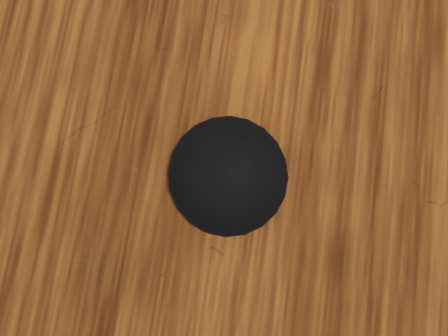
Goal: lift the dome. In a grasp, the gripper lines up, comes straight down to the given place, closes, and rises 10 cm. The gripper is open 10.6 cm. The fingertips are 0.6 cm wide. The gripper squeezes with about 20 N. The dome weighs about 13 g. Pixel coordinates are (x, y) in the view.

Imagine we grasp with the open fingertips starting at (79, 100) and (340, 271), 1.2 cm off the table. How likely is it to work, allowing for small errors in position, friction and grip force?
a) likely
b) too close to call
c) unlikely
b
